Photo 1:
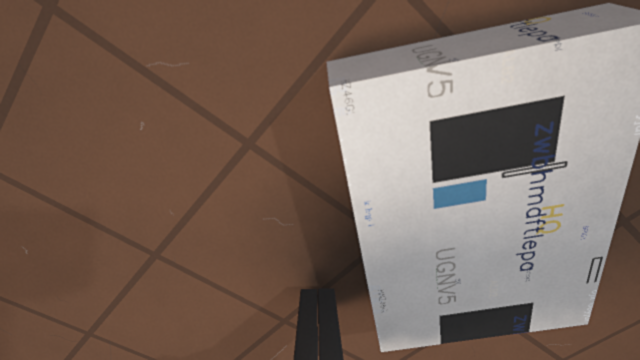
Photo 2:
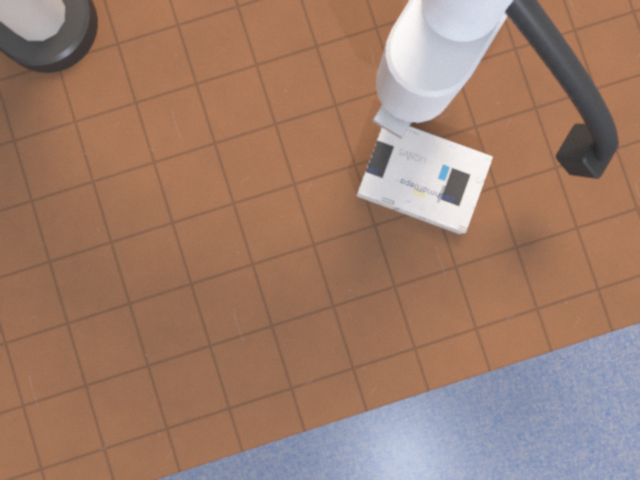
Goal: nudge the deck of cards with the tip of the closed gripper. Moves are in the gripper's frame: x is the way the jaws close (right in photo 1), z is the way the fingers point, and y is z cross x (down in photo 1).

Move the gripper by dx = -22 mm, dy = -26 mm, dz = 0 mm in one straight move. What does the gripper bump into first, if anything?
Nothing

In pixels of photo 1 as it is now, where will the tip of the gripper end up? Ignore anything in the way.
(249, 254)

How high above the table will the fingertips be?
7 mm
